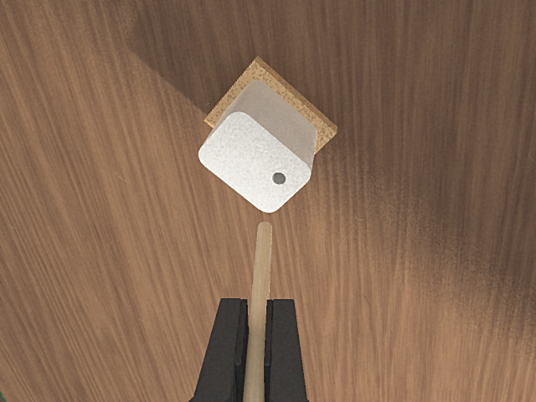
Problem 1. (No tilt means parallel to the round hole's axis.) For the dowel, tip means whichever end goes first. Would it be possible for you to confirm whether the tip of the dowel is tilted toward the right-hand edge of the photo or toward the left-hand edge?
It is tilted toward the left-hand edge.
